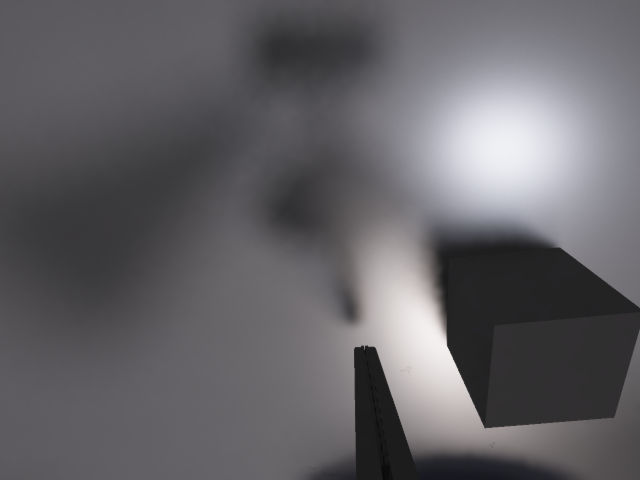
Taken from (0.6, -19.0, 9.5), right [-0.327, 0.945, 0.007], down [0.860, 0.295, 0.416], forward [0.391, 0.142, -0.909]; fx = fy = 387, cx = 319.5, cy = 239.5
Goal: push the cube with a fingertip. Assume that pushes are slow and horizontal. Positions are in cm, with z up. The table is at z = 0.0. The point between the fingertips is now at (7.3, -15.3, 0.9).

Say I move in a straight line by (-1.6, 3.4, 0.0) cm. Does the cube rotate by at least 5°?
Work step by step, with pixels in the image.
The push goes from (364, 354) to (497, 343).
In the image, it goes mostly right.
The center of mass is at (524, 331). Projected to the push's height, it's at (513, 316).
The push's line passes below the center of mass.
Pushing right, below the center of mass, turns it counterclockwise.
Answer: Yes.
